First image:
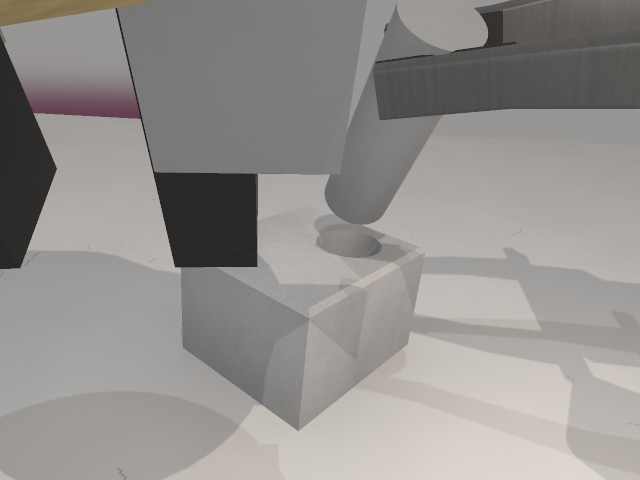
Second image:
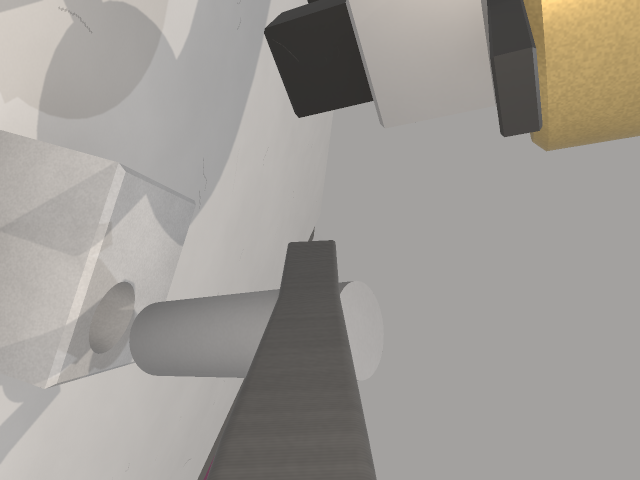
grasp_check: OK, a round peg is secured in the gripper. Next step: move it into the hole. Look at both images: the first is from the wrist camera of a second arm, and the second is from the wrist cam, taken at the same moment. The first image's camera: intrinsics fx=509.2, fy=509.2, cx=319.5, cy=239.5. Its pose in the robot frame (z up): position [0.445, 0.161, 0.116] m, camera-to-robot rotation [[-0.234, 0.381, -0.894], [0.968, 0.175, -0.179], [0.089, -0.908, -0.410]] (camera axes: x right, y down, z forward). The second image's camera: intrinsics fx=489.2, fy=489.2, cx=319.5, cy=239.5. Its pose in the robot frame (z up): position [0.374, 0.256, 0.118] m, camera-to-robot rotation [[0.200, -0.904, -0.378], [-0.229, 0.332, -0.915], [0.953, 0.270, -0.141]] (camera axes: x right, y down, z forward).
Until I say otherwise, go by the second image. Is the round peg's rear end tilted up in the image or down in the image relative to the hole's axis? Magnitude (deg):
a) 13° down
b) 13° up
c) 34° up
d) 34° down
b
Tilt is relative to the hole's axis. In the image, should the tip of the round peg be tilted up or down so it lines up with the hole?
up
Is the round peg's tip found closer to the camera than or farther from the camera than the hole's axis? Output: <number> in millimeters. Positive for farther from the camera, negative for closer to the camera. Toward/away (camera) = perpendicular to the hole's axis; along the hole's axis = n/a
1.0
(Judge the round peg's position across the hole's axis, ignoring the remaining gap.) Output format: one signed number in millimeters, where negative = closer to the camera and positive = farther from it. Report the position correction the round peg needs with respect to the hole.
-1.0
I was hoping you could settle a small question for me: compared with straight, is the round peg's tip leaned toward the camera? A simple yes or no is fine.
No
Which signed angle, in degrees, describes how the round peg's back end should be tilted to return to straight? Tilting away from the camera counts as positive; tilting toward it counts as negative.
+33°
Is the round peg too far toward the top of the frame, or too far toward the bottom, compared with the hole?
Too far toward the bottom
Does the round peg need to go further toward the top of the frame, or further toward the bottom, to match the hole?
Further toward the top
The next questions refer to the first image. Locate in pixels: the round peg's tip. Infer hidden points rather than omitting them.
(355,197)
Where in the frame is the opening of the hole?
(349,243)
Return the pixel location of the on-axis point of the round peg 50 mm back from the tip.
(409,87)
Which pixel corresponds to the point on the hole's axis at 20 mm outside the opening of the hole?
(355,189)
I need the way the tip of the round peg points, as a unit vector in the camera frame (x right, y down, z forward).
[-0.22, 0.51, 0.83]
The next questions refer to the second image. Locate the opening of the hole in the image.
(113,317)
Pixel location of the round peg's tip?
(161,338)
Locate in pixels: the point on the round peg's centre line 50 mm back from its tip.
(288,332)
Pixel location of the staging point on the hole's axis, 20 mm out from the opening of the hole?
(171,336)
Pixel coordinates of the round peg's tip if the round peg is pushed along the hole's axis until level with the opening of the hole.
(112,322)
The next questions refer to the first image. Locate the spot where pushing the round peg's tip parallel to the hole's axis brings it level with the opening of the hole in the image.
(350,241)
